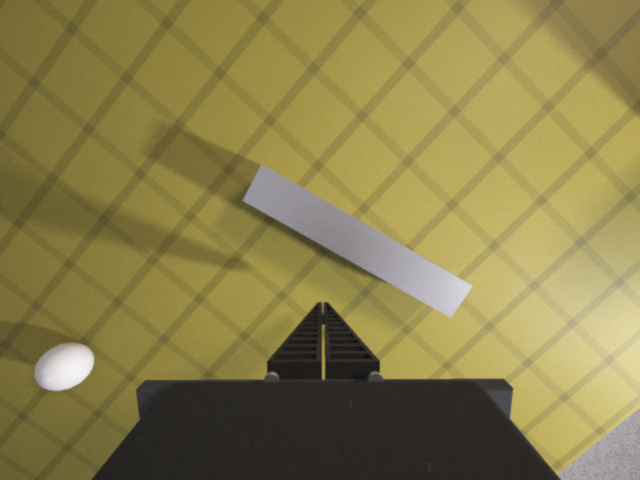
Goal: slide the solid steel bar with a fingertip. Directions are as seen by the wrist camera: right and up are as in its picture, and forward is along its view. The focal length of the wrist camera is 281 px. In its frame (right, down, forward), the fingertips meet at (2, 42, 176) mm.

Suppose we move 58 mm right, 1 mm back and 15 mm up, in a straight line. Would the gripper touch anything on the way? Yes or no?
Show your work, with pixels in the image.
Path of the gripper's tip: (322, 306) to (415, 281)
Height above the table: 27 mm to 25 mm
After 42 mm, a finger hits the solid steel bar at (397, 287).
Answer: Yes
